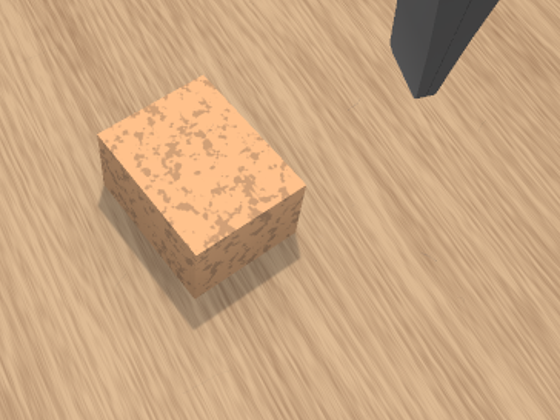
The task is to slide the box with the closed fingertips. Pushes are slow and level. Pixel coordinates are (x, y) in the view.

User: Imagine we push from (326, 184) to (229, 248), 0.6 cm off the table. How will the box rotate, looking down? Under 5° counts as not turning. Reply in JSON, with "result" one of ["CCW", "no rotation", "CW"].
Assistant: {"result": "CW"}

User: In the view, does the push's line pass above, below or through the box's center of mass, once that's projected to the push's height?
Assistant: Below it

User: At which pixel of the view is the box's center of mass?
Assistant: (199, 184)

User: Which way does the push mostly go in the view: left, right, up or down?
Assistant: left
